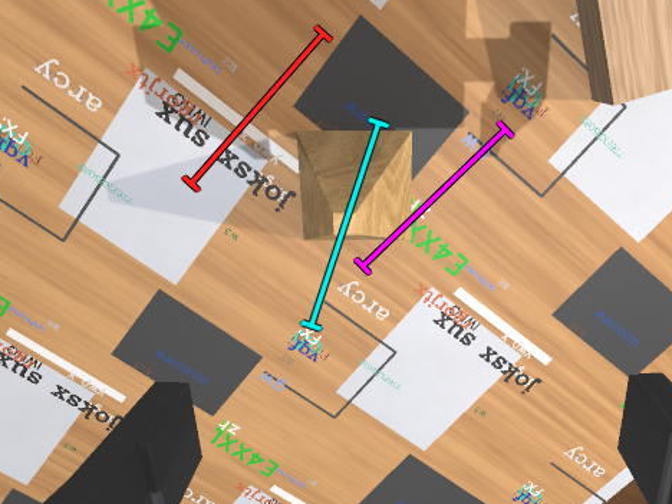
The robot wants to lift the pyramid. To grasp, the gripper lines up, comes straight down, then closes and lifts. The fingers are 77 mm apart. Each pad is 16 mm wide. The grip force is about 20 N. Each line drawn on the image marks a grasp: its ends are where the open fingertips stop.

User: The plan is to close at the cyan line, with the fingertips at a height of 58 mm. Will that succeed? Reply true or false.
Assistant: false
